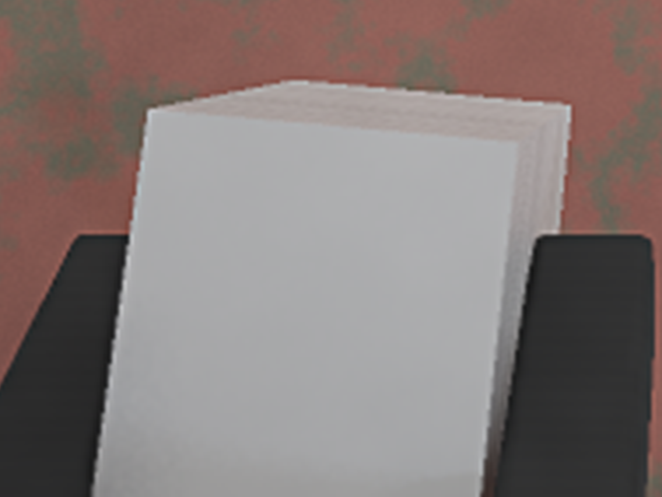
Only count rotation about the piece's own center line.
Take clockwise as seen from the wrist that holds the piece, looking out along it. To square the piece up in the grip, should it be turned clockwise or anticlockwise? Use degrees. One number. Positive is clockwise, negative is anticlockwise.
-5

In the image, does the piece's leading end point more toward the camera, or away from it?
away

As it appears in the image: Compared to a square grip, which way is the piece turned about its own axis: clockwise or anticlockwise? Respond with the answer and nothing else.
clockwise

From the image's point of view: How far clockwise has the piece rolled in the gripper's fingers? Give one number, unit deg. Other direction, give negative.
5

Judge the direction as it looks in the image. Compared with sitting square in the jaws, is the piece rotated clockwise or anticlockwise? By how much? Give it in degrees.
clockwise, 5°
